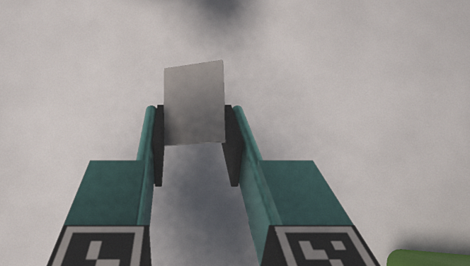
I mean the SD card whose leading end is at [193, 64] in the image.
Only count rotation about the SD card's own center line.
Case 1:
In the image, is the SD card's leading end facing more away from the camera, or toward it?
Away

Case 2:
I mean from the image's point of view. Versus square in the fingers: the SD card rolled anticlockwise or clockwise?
Anticlockwise

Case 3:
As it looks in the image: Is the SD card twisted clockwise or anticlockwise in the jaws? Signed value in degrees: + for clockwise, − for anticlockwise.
-20

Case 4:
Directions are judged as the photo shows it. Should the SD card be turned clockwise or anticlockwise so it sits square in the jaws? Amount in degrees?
Clockwise, 20°
